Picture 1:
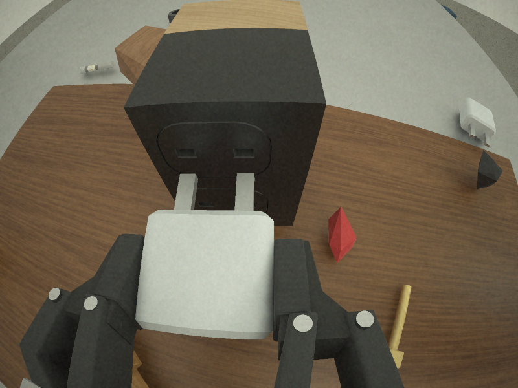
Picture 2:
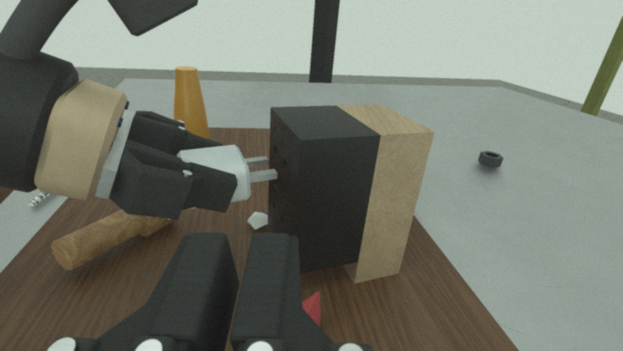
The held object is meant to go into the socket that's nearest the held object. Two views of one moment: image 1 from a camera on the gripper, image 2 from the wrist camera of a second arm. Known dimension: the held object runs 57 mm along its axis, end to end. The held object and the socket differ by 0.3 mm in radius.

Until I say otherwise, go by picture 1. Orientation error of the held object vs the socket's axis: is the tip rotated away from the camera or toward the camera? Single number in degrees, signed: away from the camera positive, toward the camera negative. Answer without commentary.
-2.8
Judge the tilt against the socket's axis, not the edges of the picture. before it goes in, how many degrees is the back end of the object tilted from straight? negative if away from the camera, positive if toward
-2.8°
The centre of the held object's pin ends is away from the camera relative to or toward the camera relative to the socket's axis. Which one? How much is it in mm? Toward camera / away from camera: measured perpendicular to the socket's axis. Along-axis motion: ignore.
away, 6.2 mm
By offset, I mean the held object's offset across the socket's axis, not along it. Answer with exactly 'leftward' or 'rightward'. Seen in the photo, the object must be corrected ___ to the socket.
leftward
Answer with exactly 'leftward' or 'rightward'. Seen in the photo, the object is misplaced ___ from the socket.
rightward
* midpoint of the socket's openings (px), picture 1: (214, 153)
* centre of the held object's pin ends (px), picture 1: (217, 175)
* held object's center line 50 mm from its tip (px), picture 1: (206, 313)
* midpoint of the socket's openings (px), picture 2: (279, 156)
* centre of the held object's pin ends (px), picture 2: (272, 166)
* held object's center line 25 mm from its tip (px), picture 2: (233, 171)
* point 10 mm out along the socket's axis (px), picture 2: (265, 157)
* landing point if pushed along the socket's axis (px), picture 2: (279, 166)
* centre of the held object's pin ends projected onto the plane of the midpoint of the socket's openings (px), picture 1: (218, 163)
